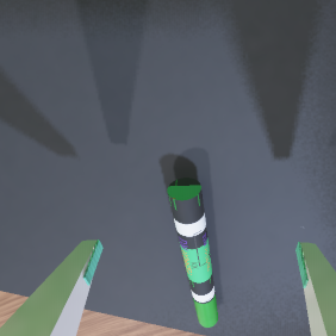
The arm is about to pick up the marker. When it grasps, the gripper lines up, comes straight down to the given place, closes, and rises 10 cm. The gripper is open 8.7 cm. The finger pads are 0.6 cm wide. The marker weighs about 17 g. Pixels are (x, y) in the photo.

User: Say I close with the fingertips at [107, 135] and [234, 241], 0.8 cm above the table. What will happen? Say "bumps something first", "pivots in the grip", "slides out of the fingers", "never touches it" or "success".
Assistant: slides out of the fingers
